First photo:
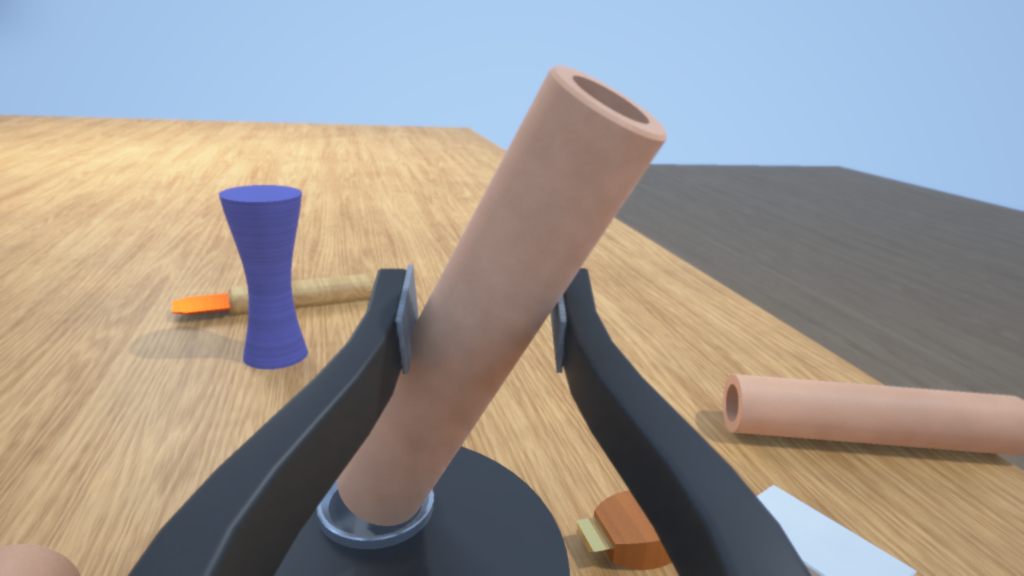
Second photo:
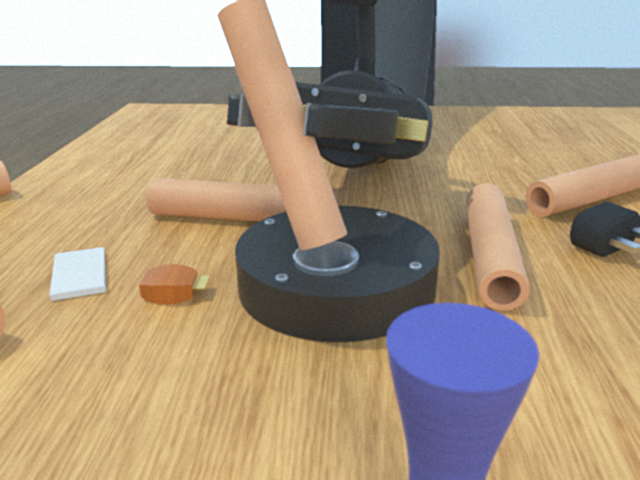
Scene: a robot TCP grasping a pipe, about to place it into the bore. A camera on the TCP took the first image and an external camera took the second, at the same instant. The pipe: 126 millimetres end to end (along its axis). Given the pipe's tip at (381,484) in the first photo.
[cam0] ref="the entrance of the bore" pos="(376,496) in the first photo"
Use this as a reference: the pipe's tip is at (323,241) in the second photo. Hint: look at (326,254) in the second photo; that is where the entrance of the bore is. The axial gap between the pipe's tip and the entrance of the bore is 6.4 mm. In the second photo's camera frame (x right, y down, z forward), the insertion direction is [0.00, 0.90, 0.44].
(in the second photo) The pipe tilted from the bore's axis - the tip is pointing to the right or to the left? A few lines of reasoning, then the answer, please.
Tip at (323,241)
50 mm back along its center line: (291,151)
If it were straight, that would be at (323,150)
The difference has a component of 32.0 px to the left
At about 1.98 px/mm, that's 32.0 / 1.98 = 16.2 mm
Its rear end leans asin(16.2 / 50) = 19° that way, so its tip points to the right
Answer: Right
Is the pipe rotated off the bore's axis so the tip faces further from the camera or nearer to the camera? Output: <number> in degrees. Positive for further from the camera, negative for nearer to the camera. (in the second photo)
-19
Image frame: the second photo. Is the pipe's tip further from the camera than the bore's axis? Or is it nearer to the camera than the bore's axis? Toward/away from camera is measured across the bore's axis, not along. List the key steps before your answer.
The second photo: tip at (323,241), bore at (326,254)
The first photo: tip at (381,484), bore at (376,496)
Let g be the gap along the axis, d the offset away from the second photo's camera, and s the offset to the right in the second photo
s ≈ -1.2 mm
In the second photo it looks 6.9 mm out along the axis: 0.89 g + 0.46 d = 6.9
In the first photo it looks 3.2 mm out along the axis: 0.77 g - 0.64 d - 0.07 s = 3.2
Solving: g = 6.3 mm, d = 2.7 mm
Answer: Further
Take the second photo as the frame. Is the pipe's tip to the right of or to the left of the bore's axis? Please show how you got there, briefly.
Tip at (323,241), bore at (326,254)
Gap along the axis ≈ 6.4 mm
Pushed straight in, it lands at (323,252)
Its miss has a component of 2.3 px to the left
Scale that way ≈ 1.88 px/mm
Offset = 2.3 / 1.88 = 1.2 mm
Answer: Left
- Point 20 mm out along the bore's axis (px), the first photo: (374,440)
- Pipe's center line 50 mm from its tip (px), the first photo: (450,368)
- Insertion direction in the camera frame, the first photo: [-0.06, 0.93, 0.36]
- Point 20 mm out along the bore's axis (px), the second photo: (325,219)
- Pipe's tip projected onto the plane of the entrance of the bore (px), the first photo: (381,502)
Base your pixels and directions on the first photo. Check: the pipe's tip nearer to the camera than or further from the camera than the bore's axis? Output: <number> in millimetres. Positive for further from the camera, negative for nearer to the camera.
-2.7
